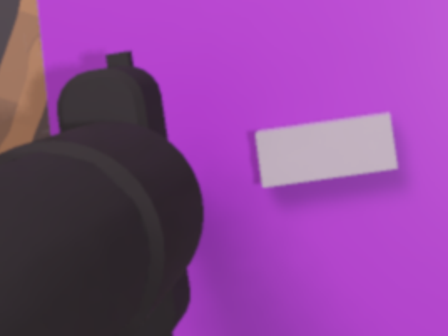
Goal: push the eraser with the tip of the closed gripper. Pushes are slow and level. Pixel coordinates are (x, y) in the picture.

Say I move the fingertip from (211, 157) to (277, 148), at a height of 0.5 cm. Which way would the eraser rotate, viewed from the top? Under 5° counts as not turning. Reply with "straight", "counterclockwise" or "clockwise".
straight
